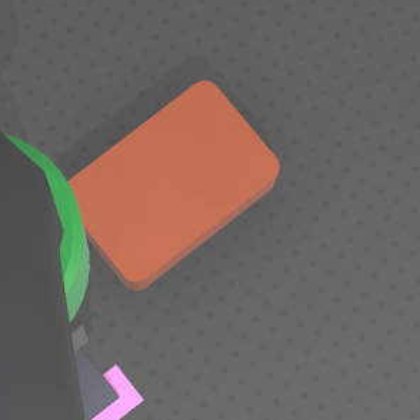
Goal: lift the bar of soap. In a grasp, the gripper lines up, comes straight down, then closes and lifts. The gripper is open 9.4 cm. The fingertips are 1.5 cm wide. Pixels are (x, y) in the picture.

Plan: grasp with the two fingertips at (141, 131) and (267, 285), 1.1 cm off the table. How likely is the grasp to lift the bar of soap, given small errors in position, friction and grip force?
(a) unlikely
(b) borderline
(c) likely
b
